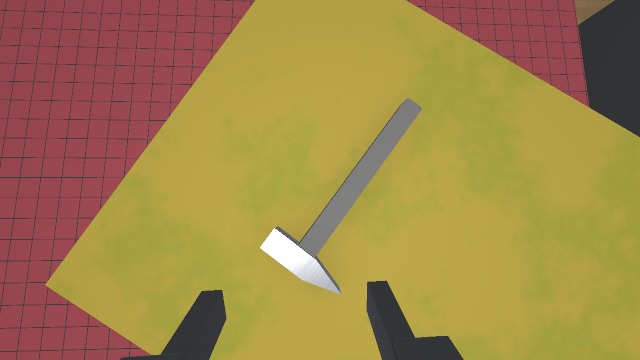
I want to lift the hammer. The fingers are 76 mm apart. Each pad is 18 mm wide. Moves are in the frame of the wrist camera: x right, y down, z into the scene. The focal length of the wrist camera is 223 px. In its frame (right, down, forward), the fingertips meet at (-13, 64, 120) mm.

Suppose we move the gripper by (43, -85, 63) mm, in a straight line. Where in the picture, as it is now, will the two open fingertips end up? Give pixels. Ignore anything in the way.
(310, 156) and (402, 153)

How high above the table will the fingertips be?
36 mm

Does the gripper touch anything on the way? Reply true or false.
false

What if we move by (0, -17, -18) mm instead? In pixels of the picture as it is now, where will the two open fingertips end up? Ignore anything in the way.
(208, 286) and (374, 277)
